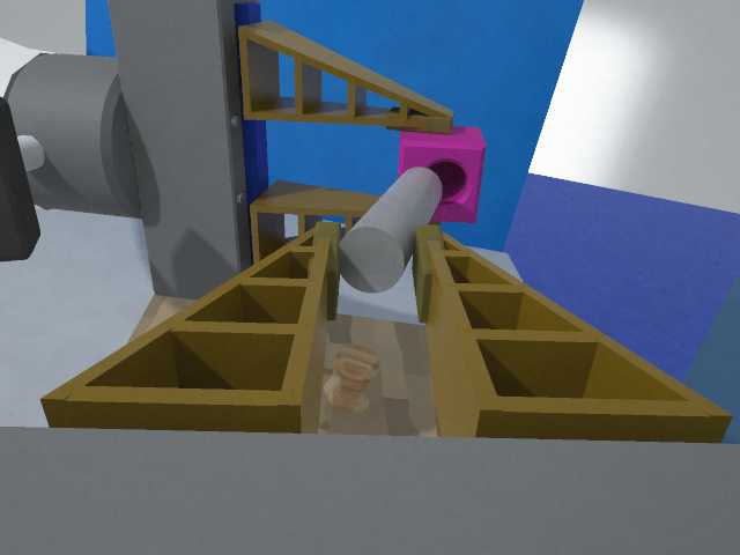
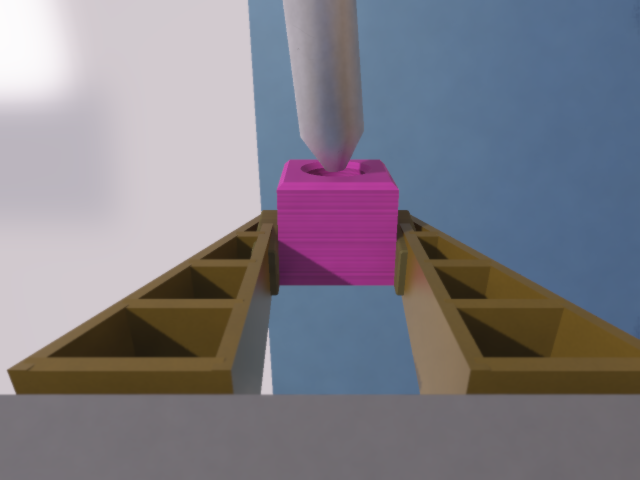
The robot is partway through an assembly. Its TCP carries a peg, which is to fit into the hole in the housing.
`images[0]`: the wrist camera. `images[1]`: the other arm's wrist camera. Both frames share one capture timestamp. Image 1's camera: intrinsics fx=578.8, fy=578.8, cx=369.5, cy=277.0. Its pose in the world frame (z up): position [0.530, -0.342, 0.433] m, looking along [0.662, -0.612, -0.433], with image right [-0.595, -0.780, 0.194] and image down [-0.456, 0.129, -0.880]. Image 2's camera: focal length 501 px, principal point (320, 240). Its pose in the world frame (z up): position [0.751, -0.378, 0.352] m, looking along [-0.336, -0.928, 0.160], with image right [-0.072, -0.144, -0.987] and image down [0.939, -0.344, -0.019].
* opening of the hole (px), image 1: (445, 184)
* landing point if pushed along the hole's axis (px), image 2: (335, 174)
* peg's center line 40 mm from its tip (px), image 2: (320, 14)
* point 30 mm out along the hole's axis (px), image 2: (337, 62)
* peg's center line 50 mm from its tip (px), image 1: (400, 217)
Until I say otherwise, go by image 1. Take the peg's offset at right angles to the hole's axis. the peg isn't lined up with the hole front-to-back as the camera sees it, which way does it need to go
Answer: back, away from the camera
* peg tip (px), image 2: (335, 167)
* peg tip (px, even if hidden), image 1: (423, 184)
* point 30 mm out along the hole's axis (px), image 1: (449, 212)
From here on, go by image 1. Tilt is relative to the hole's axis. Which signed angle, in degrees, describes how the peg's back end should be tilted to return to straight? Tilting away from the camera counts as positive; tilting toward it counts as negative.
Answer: +8°
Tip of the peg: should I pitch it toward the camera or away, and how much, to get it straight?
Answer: Toward, 8°
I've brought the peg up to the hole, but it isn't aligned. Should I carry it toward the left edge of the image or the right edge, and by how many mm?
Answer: The right edge, 8.4 mm
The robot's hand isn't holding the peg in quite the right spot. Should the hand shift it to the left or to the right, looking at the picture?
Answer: It should shift it to the right.
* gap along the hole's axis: 2.0 mm
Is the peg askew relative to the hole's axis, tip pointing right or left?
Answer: right
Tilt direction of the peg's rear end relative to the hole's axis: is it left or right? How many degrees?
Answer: left, 9°
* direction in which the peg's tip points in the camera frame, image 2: [0.10, 0.86, 0.51]
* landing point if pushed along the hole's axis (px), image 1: (423, 182)
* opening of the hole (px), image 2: (336, 168)
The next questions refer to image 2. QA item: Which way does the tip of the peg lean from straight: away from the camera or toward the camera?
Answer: The tip leans 10° away from the camera.
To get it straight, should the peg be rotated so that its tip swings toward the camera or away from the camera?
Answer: Toward the camera
